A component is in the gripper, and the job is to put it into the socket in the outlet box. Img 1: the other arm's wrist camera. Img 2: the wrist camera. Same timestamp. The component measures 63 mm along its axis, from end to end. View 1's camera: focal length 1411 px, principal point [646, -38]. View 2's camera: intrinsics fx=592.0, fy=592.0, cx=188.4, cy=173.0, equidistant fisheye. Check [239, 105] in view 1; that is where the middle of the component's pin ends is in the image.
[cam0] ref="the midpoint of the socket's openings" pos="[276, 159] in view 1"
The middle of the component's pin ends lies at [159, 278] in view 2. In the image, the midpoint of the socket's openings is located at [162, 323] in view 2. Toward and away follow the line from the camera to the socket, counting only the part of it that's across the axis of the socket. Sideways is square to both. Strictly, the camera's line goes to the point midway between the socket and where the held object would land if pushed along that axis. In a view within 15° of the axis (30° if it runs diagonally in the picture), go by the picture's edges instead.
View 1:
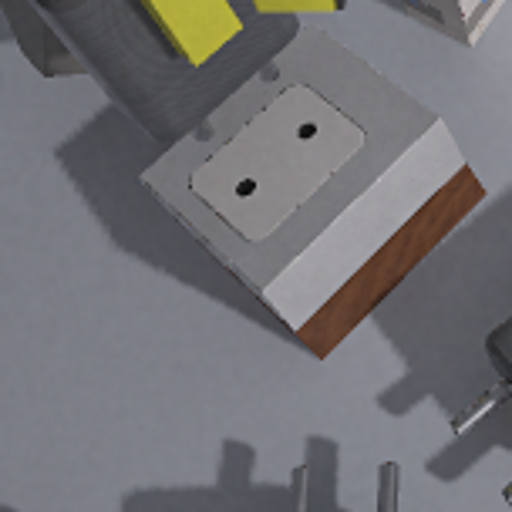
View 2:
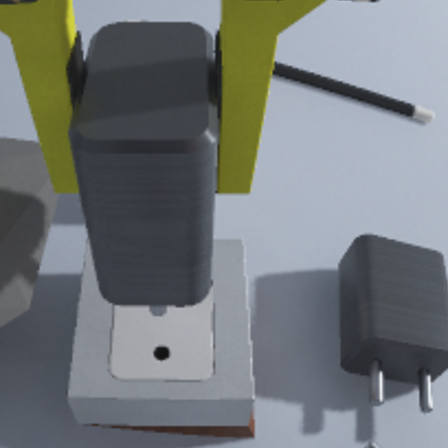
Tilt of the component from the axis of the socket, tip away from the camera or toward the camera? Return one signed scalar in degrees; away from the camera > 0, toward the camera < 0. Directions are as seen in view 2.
-0.1
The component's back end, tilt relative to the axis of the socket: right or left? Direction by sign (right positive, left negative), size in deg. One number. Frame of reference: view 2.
0.0
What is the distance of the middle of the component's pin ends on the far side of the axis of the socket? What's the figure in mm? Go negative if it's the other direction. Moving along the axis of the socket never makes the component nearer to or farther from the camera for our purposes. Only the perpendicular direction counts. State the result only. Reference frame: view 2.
0.1
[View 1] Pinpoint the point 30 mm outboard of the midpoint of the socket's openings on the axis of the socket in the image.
[225, 87]
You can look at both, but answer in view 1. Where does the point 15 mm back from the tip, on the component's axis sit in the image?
[211, 66]
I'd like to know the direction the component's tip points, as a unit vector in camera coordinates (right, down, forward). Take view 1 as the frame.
[0.17, 0.63, 0.76]
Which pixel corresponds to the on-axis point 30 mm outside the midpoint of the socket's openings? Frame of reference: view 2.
[158, 262]
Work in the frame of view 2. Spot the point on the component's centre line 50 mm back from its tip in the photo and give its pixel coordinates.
[150, 129]
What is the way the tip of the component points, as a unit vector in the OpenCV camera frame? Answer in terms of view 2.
[0.00, 0.70, 0.71]
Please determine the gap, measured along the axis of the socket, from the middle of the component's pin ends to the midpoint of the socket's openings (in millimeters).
22.8 mm
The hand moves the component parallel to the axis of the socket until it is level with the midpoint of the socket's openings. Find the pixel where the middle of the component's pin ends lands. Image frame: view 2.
[162, 323]
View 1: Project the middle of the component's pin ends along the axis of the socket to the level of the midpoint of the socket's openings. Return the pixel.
[277, 158]
